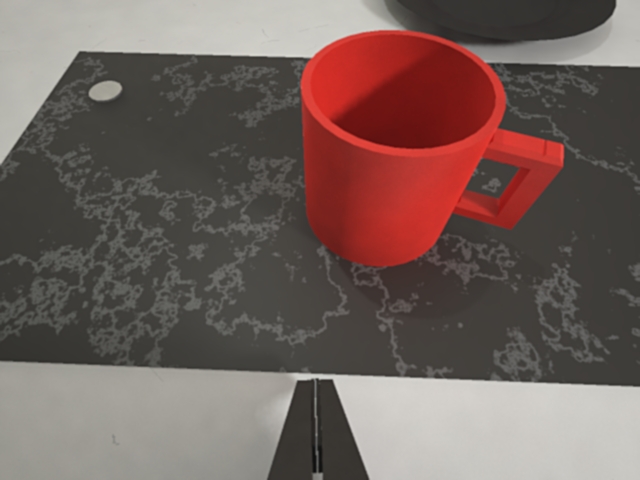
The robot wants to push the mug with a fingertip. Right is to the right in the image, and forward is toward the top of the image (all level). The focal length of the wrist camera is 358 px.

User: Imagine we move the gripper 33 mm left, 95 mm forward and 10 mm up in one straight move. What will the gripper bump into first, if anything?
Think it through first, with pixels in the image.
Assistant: Path of the gripper's tip: [315, 390] to [251, 184]
Height above the table: 12 mm to 22 mm
Nothing is in the way.
Answer: Nothing

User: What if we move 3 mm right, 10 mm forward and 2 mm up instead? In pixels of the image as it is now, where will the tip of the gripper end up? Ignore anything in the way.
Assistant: [321, 361]

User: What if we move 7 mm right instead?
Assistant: [332, 390]

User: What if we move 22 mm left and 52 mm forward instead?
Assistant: [268, 271]

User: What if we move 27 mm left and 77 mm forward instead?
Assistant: [262, 225]

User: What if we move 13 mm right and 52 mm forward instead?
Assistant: [343, 270]

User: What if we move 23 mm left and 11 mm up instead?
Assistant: [250, 384]
